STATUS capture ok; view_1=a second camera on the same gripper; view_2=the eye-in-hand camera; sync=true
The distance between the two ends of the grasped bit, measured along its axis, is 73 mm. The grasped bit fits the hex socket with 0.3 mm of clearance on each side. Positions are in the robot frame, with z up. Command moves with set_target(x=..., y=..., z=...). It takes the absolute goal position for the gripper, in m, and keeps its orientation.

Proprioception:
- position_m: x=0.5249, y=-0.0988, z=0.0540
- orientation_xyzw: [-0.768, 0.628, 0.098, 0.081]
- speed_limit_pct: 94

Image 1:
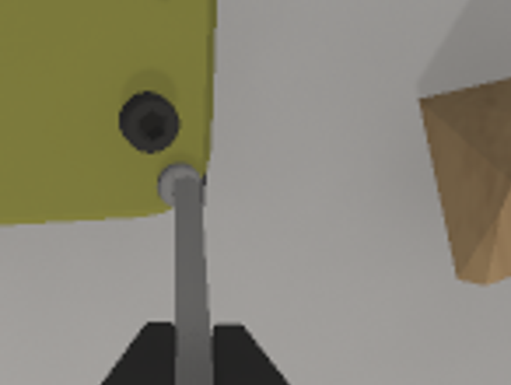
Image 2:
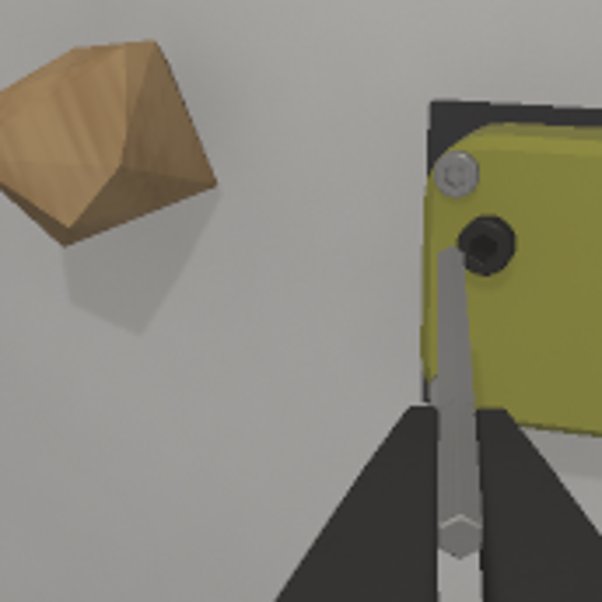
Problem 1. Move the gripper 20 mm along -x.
set_target(x=0.5049, y=-0.0988, z=0.0540)

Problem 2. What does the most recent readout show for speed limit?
94%
